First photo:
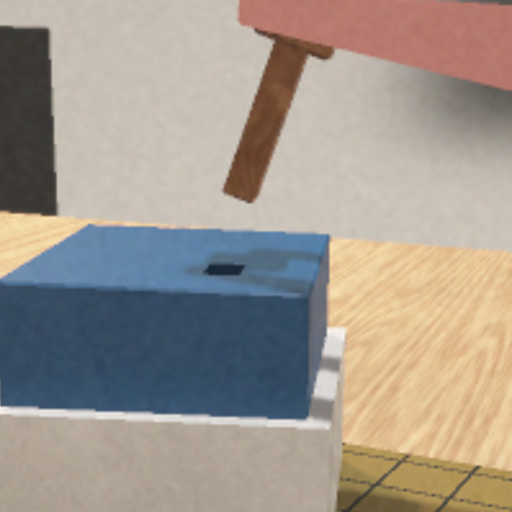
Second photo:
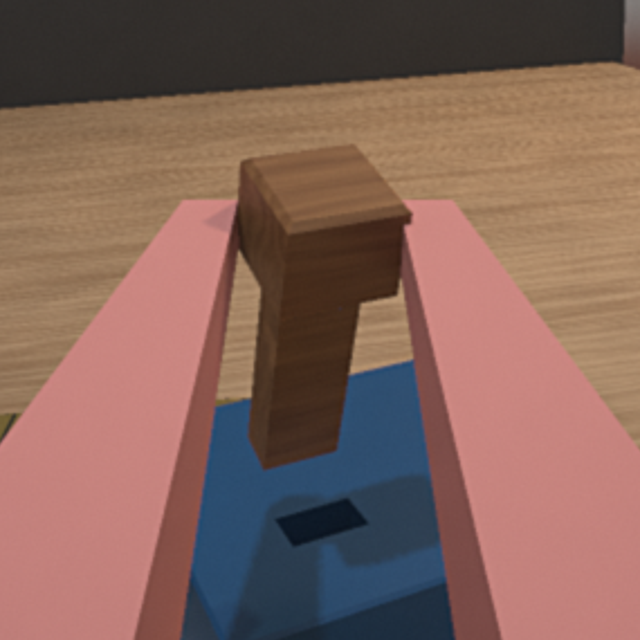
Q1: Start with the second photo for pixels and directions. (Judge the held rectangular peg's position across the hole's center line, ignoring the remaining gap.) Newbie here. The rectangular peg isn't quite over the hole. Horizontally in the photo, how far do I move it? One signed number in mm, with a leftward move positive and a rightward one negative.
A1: -4.1 mm

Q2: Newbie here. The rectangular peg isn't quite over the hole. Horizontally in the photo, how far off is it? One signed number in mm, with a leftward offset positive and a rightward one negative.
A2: +4.1 mm

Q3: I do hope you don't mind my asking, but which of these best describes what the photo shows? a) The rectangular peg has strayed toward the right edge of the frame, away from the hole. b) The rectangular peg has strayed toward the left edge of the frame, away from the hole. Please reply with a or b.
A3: b

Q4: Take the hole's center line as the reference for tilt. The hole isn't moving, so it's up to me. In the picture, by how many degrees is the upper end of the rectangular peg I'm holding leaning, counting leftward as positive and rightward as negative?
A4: -8°

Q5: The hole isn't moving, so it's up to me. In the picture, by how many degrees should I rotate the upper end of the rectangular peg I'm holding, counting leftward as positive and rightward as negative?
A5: 8°

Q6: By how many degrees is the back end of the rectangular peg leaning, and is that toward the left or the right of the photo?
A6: 8°, toward the right.

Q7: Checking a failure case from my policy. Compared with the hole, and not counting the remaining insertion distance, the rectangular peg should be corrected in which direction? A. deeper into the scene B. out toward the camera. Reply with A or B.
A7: A

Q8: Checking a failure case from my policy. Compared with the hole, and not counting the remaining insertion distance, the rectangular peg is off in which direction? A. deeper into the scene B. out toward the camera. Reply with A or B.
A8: B

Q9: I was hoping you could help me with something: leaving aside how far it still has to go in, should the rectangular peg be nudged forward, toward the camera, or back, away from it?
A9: back

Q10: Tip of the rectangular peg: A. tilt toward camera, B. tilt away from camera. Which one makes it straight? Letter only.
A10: A

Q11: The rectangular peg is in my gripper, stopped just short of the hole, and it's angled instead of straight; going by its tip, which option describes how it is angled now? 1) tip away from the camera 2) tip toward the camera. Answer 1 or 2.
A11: 1

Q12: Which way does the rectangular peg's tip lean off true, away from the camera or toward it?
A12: Away

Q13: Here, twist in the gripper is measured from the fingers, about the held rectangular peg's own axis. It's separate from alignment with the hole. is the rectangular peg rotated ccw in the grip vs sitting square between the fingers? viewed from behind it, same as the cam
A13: yes
